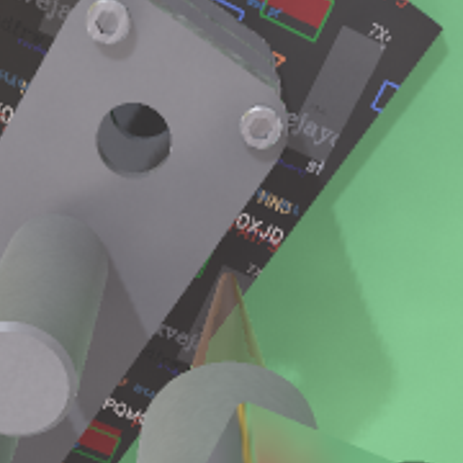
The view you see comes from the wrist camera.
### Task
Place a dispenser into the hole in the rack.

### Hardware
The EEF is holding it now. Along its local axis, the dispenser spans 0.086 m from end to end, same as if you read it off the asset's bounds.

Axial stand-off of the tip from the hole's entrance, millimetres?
37.0 mm
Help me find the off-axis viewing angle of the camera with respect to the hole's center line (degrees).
15.2
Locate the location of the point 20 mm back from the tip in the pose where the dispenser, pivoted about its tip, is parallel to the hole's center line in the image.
x=228, y=345
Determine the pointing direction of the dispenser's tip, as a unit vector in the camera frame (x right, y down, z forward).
[0.05, -0.53, 0.85]
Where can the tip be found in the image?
x=228, y=280
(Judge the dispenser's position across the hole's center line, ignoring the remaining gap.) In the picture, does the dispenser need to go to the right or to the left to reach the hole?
It needs to go to the left.
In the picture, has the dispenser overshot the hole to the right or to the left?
It has overshot to the right.
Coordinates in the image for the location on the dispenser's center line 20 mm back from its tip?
x=228, y=345
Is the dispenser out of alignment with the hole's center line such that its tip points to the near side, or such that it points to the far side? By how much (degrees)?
0.0 deg
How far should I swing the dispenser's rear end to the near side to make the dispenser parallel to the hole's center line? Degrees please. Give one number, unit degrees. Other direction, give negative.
0.0
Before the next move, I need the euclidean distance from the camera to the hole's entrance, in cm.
17.2 cm
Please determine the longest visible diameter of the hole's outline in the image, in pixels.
77
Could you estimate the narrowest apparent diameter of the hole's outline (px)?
74
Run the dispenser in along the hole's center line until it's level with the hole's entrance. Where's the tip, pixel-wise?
x=227, y=195
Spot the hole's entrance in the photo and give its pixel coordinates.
x=133, y=141
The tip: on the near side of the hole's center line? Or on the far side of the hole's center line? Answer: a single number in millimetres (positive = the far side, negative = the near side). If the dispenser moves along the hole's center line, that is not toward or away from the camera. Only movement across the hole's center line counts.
6.5
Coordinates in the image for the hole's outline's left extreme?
x=96, y=136
